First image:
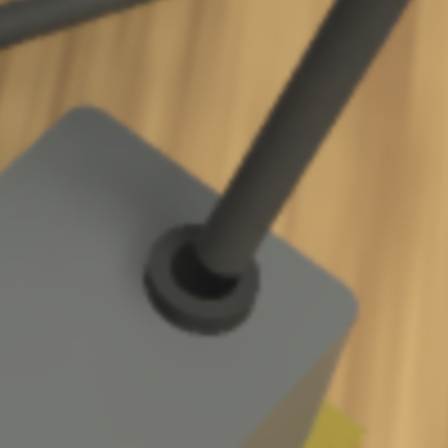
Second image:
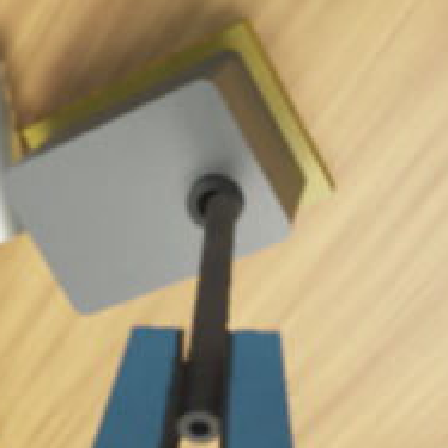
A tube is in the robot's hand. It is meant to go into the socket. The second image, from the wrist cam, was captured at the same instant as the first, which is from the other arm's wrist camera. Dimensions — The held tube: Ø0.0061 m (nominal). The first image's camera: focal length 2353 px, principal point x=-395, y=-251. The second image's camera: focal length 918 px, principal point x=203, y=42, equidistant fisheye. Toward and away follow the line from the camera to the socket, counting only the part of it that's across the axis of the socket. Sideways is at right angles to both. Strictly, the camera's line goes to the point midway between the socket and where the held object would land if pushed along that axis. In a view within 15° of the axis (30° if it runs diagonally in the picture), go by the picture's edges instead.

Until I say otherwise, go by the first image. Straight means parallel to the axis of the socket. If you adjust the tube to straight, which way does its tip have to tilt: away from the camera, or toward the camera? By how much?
Away from the camera, 4.9 degrees
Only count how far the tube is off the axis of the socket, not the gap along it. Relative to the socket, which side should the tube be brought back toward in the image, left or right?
Left
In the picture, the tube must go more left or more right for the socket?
More left
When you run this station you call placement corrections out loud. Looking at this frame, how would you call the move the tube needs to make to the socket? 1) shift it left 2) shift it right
1
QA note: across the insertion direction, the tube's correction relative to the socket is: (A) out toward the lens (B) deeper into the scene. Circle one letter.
A
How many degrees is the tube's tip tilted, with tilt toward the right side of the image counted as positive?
-8.5°
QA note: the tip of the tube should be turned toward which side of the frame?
Right
